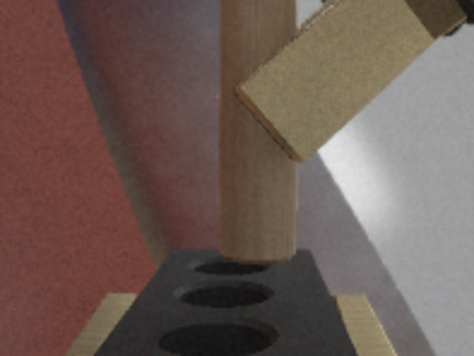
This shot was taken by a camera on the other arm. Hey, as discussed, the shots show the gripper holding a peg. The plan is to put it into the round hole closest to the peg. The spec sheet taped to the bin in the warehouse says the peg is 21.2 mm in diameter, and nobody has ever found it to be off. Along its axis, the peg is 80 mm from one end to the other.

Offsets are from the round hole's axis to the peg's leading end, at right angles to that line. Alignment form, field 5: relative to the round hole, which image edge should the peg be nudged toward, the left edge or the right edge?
Left edge
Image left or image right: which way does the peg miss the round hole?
Image right
